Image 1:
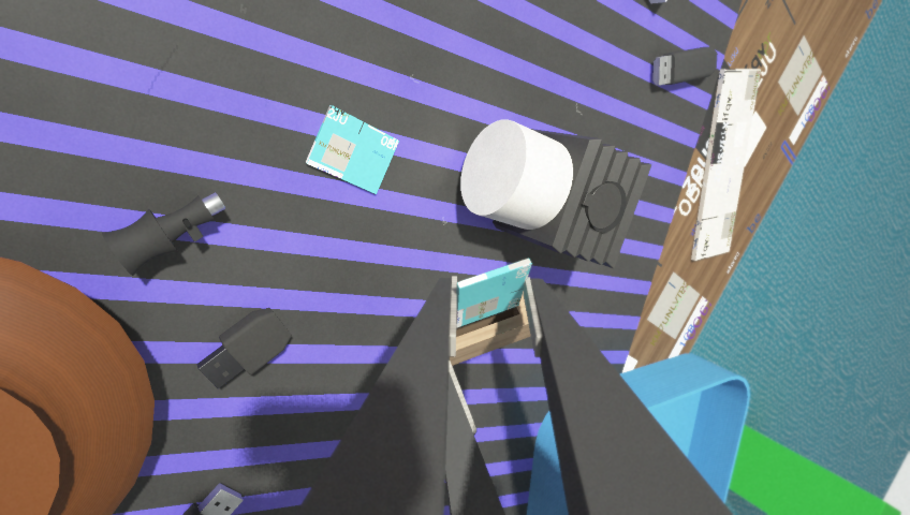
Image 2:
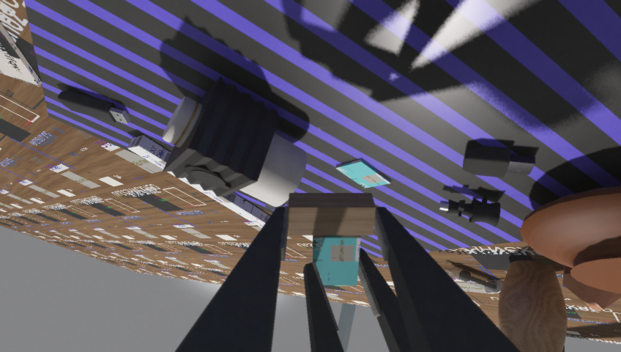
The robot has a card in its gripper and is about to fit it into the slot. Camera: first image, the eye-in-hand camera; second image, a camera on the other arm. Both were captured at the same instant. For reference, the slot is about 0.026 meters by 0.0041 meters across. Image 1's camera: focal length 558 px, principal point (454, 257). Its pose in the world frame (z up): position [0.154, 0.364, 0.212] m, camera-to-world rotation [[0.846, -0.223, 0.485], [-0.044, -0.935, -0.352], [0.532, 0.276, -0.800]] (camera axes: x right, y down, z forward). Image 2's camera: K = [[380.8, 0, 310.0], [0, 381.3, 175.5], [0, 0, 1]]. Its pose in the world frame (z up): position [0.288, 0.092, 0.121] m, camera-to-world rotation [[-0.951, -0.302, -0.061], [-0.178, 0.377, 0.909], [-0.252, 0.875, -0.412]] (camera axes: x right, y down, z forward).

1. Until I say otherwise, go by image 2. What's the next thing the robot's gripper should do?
It's lined up and straight, so slide it straight in.
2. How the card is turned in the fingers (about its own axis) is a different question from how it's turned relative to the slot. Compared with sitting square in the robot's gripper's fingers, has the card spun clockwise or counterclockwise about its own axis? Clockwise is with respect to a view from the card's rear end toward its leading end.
Counterclockwise
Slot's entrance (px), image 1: (485, 320)
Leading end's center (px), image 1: (486, 314)
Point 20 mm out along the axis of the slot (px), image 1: (489, 297)
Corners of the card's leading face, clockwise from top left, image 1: (454, 322), (516, 300), (518, 305), (456, 328)
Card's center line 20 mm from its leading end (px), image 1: (491, 289)
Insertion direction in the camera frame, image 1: [-0.02, 0.48, 0.87]
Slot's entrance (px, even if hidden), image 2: (337, 227)
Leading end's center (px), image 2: (336, 236)
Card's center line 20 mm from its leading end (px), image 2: (335, 267)
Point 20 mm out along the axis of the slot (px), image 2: (336, 259)
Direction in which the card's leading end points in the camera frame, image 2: [0.00, -0.88, -0.47]
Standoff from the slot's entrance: 5.5 mm
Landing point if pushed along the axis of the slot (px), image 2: (336, 227)
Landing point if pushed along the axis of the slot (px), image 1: (485, 320)
